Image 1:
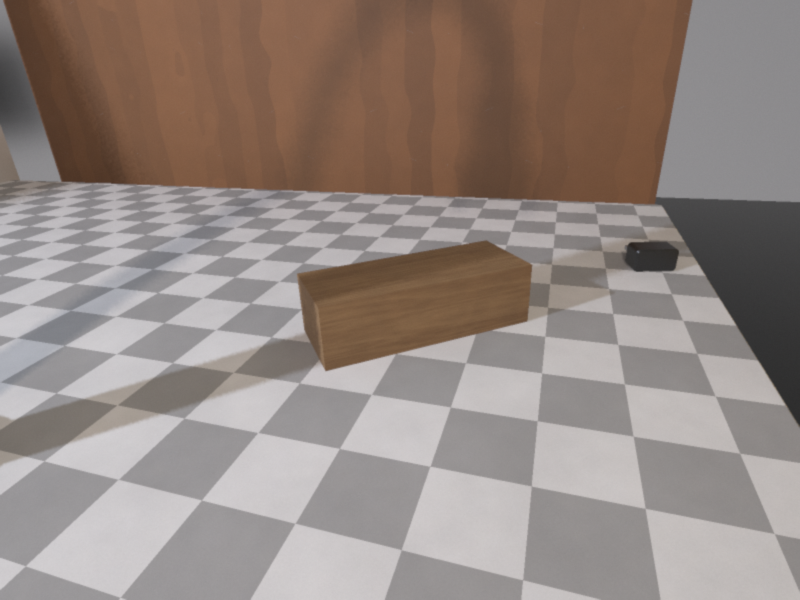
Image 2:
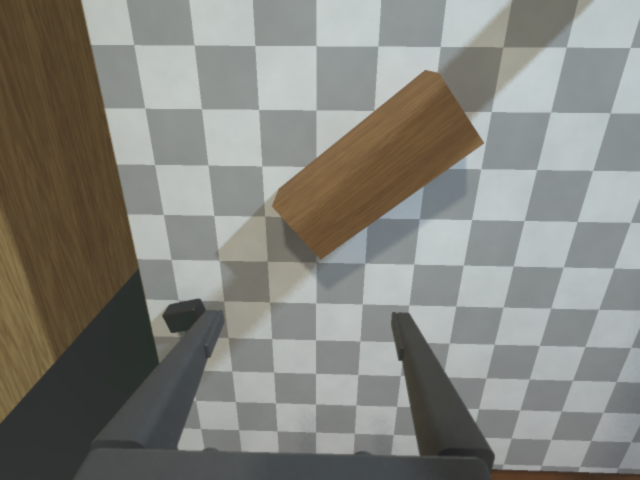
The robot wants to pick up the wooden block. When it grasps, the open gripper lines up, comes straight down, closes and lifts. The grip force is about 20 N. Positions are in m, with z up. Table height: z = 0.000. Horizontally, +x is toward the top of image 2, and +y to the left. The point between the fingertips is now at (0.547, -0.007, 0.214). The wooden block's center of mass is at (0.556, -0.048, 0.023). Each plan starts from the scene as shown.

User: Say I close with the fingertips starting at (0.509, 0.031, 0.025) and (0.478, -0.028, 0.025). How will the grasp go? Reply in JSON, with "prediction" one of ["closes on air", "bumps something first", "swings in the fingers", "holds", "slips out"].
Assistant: {"prediction": "slips out"}

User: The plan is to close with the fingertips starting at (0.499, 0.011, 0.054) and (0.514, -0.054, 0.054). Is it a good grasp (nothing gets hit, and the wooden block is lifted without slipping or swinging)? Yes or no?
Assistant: No

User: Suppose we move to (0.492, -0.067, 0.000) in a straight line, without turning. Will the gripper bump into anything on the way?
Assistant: Yes

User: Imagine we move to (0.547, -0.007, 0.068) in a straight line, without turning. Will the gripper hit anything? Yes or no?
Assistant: No
